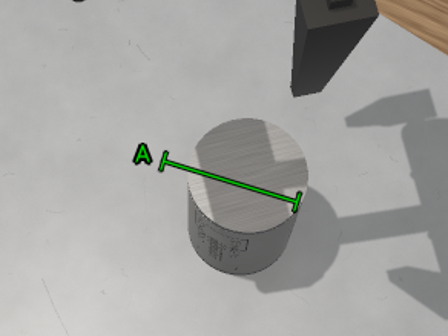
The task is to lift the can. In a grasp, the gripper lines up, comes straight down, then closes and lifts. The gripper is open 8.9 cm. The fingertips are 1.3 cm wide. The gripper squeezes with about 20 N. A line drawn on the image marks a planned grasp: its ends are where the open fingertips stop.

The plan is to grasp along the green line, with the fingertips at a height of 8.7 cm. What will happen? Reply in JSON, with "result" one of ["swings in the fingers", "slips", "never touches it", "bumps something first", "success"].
{"result": "bumps something first"}
